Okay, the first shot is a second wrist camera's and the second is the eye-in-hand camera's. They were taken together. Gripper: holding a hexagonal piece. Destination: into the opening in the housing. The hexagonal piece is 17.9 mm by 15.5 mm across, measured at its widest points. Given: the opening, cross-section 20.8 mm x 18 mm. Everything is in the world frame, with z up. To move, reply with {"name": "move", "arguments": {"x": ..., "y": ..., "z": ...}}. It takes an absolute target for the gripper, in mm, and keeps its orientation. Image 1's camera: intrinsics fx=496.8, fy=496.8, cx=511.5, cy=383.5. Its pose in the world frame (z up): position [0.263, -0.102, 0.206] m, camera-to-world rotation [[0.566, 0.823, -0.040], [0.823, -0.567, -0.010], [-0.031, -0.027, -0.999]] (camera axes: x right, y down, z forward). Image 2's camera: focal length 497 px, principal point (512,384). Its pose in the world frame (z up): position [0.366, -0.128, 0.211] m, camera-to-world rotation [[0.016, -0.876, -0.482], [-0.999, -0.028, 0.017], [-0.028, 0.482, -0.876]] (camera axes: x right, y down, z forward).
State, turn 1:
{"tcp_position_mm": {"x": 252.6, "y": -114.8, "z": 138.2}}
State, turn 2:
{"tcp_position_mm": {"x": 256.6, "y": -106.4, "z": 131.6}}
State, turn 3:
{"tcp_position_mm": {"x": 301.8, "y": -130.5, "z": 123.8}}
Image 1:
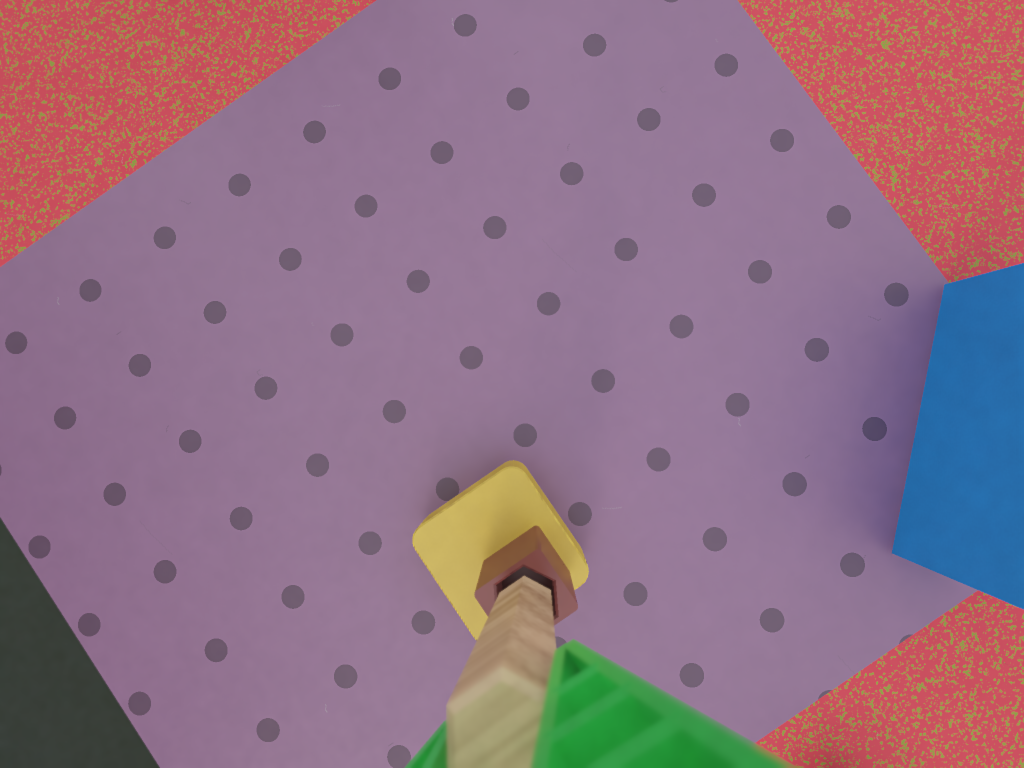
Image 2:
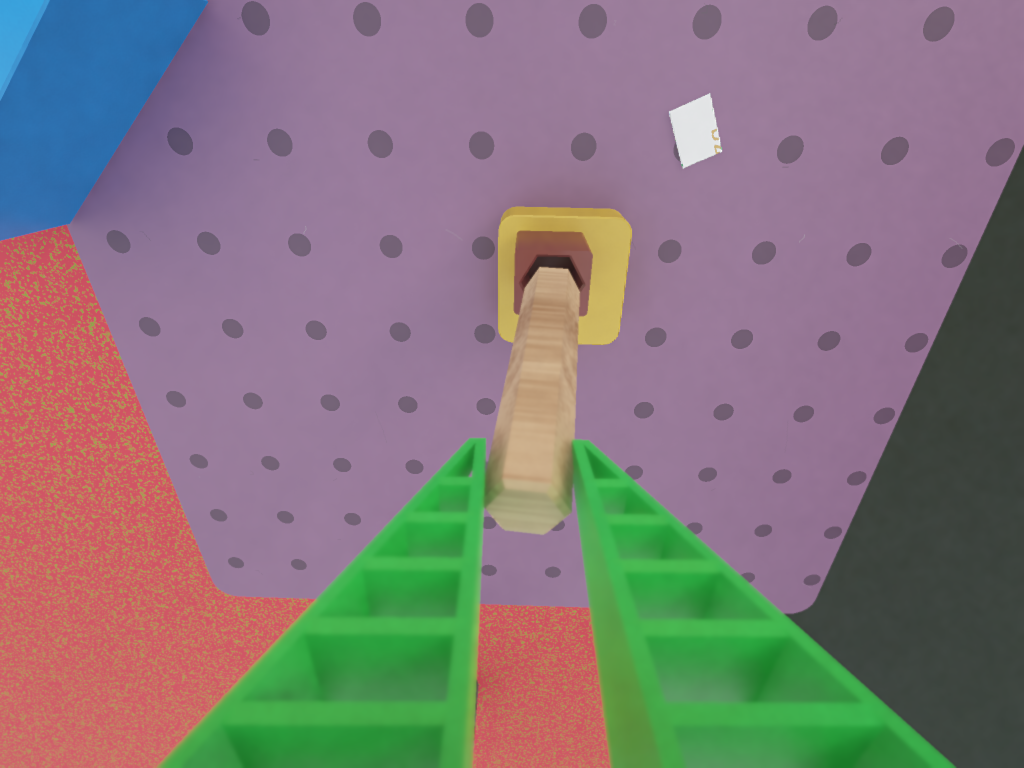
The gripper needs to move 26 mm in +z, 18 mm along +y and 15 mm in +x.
{"name": "move", "arguments": {"x": 316.8, "y": -112.5, "z": 149.8}}
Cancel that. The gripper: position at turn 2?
{"x": 256.6, "y": -106.4, "z": 131.6}
